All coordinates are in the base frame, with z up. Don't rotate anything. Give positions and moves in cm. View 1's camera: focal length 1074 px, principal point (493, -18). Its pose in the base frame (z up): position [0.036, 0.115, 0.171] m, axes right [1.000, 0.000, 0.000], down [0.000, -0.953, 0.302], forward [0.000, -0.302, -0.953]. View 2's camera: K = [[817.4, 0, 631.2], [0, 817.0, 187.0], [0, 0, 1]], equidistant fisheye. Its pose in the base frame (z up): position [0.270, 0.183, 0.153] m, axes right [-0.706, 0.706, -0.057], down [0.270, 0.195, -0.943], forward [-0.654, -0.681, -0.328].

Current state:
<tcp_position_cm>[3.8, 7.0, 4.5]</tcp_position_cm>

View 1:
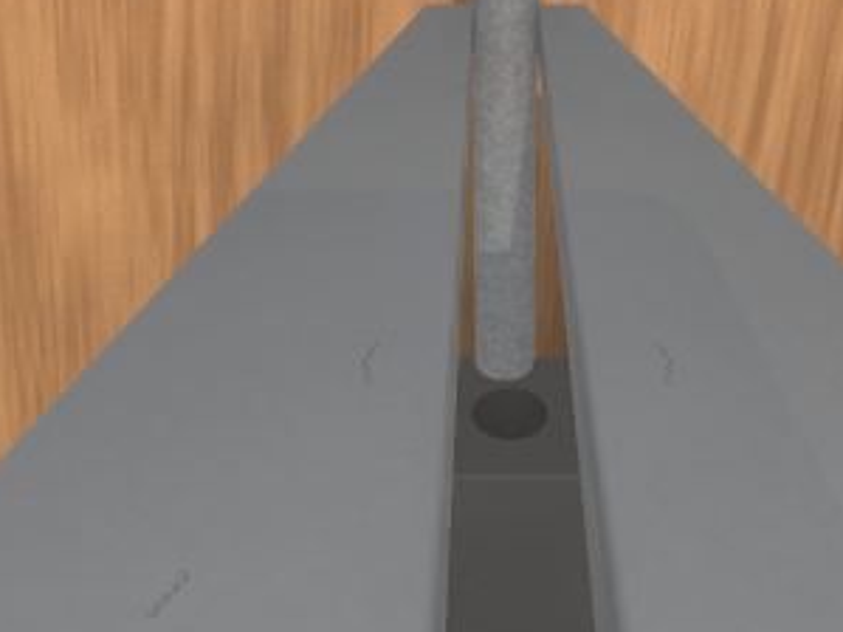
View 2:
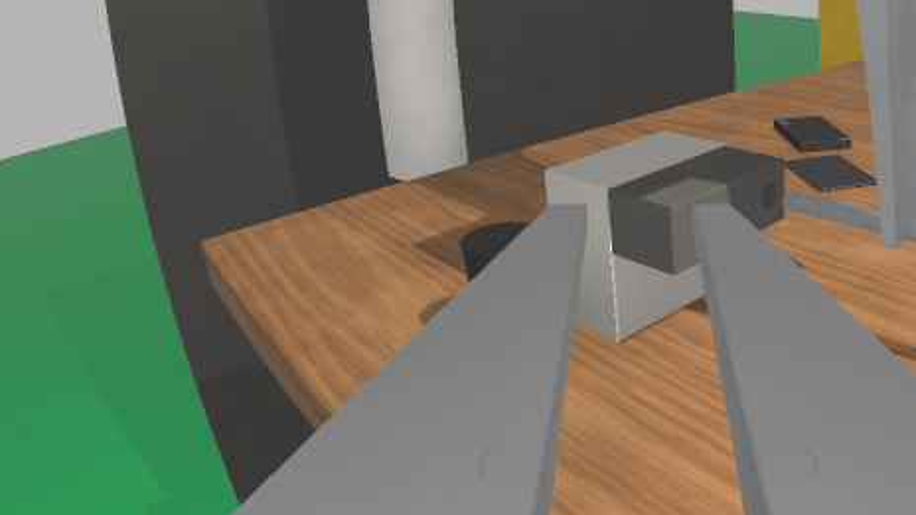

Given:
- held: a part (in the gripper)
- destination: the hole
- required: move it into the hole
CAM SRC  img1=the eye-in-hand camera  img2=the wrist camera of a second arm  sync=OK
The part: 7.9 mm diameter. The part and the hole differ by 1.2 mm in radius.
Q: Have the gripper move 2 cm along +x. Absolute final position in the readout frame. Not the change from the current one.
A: [5.8, 7.0, 4.5]

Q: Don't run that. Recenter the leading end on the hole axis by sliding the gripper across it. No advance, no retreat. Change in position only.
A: [0.1, 0.0, 0.0]
